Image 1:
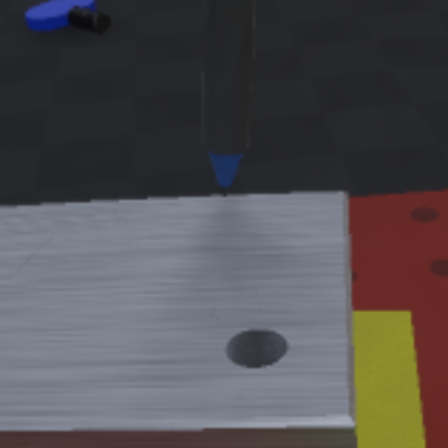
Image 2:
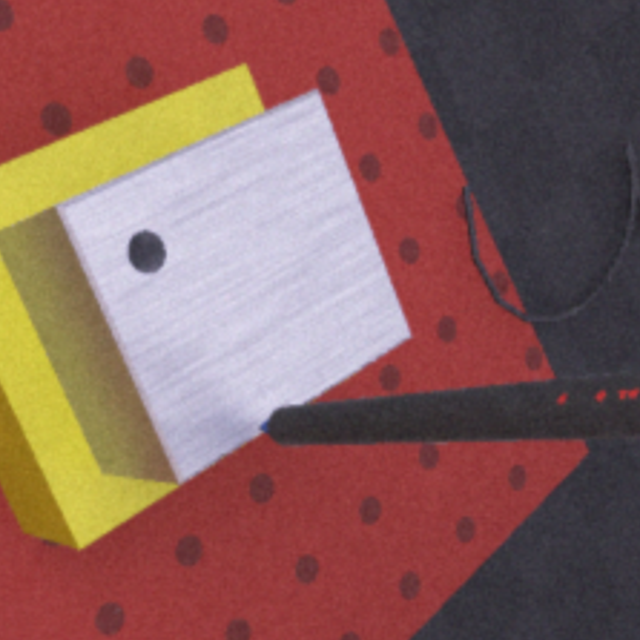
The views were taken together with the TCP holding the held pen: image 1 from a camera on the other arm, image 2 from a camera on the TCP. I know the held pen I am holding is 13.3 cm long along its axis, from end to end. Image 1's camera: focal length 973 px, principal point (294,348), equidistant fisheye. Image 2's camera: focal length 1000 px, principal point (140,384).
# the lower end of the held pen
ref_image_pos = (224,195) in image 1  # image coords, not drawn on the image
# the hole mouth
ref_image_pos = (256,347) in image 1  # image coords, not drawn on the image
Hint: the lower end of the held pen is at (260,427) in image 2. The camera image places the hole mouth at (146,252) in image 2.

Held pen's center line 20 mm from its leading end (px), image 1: (227,90)
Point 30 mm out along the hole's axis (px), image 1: (237,139)
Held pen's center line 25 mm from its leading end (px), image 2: (326,423)
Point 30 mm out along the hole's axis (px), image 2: (239,227)
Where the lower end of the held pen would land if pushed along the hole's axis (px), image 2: (258,427)
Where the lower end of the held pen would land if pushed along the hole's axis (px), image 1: (225,197)

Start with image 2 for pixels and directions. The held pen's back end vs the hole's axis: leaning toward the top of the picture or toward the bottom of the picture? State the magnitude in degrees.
4° up

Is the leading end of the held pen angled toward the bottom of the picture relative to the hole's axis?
Yes

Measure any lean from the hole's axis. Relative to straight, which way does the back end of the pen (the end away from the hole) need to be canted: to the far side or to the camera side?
Far side

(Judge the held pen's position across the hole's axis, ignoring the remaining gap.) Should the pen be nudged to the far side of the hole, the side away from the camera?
No

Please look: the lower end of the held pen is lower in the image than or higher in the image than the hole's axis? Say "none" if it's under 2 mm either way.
Lower

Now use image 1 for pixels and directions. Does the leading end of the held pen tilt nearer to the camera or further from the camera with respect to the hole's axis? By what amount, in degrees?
7° further

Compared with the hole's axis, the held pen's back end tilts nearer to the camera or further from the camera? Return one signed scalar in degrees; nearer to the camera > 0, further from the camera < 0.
7
